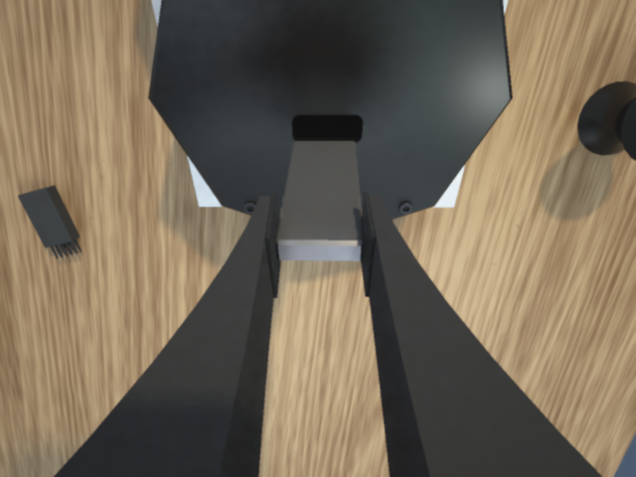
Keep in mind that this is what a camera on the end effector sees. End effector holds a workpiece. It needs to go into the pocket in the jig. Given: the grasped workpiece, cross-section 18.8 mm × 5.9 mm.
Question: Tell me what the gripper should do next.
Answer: Shift the workpiece 3 mm toward the viewer. Then slide it straight in.

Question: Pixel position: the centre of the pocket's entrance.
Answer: (327, 129)

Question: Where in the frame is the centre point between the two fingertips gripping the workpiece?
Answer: (320, 223)

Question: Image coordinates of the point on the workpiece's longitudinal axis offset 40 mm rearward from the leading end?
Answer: (320, 231)

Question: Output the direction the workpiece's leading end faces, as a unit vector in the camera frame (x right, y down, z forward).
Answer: [0.03, -0.64, 0.77]

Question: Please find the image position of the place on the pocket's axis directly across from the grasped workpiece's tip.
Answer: (327, 139)

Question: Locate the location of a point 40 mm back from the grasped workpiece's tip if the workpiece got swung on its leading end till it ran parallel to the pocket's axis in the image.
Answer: (326, 226)

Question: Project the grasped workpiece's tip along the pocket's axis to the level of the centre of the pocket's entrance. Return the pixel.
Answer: (324, 138)
